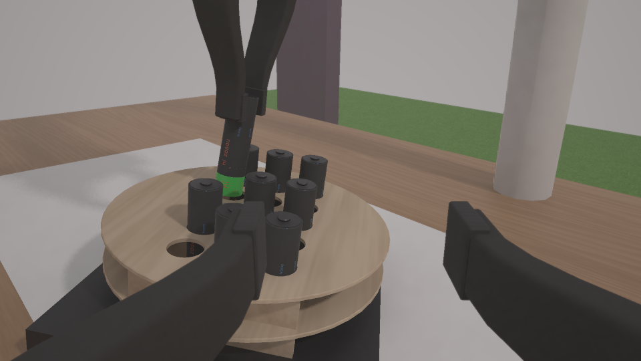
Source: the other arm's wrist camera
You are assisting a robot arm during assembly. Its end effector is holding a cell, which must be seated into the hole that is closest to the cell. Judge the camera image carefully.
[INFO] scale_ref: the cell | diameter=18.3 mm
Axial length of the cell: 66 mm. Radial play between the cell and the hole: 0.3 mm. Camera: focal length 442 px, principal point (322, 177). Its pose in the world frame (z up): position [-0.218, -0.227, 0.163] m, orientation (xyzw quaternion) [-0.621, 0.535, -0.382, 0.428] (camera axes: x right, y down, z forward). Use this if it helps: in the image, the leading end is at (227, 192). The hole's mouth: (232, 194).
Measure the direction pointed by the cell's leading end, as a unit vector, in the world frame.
[-0.12, 0.18, -0.98]

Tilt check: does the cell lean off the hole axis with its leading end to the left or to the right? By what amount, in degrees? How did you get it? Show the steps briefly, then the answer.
Leading end at (227, 192)
30 mm back along its center line: (235, 148)
If it were straight, that would be at (230, 149)
The difference has a component of 4.6 px to the right
At about 1.6 px/mm, that's 4.6 / 1.6 = 2.9 mm
Its back end leans asin(2.9 / 30) = 6° that way, so its leading end points to the left
Answer: Left, 6°

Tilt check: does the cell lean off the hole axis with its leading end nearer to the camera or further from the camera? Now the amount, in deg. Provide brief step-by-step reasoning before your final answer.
If it were straight, the cell would be seen about 66° from end-on
It's seen about 72° from end-on
Its back end leans 72 - 66 = 6° further from the camera, so its leading end points nearer to the camera
Answer: Nearer, 6°

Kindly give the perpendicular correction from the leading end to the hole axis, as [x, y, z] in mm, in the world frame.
[1.1, -2.8, -0.3]

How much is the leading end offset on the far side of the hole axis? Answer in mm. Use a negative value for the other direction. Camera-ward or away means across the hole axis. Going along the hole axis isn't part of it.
-0.2

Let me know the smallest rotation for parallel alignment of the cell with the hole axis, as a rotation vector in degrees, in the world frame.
[-4, -7, -1]

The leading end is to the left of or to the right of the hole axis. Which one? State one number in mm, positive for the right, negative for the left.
-3.0

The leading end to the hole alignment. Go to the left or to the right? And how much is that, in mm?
Right, 3.0 mm
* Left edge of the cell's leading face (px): (213, 190)
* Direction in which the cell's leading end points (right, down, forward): [-0.21, 0.95, 0.24]
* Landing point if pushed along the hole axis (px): (227, 194)
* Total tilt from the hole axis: 8°
